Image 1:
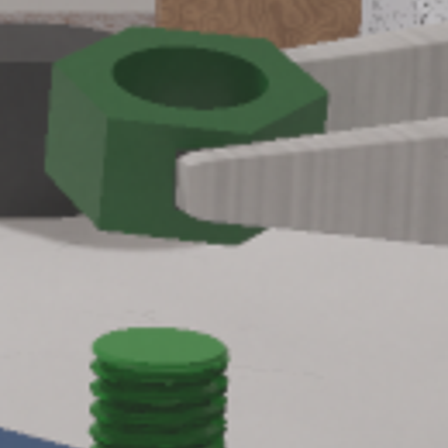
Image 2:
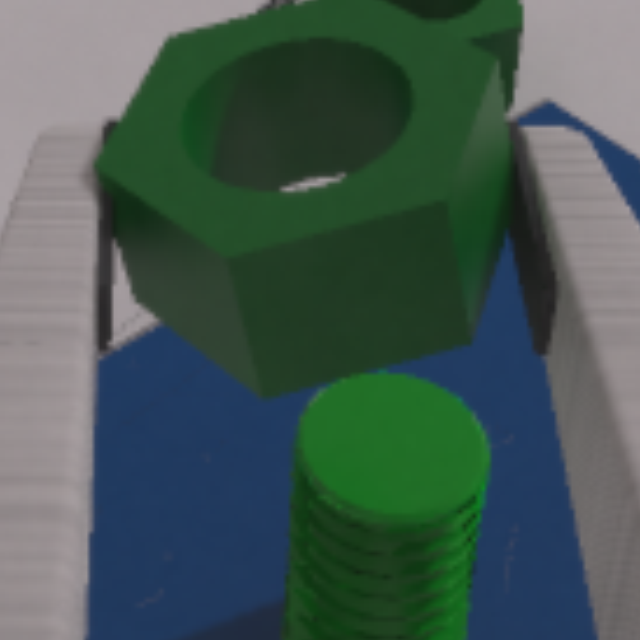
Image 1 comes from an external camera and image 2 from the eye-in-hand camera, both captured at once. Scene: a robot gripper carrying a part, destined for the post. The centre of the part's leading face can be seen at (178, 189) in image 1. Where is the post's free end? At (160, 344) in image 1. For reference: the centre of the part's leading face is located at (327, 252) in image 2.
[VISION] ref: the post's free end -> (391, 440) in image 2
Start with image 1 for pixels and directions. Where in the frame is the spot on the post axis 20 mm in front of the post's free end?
(164, 175)
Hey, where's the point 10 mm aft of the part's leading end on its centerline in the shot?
(186, 107)
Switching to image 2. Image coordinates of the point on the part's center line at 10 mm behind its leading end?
(304, 149)
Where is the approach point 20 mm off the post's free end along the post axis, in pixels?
(410, 253)
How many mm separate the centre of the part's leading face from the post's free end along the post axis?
19.9 mm
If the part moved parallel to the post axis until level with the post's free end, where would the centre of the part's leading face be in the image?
(314, 437)
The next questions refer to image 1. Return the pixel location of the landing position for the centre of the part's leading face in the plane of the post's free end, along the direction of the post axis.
(173, 360)
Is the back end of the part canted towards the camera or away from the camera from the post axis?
towards
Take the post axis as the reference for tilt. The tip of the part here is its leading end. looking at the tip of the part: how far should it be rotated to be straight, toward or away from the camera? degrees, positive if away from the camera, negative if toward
-12°
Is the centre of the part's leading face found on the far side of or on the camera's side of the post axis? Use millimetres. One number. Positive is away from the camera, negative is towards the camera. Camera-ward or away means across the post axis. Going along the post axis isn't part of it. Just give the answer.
-5.9
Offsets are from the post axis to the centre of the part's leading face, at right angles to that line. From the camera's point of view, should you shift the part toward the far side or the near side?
The far side
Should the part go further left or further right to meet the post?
left
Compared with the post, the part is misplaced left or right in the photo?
Right
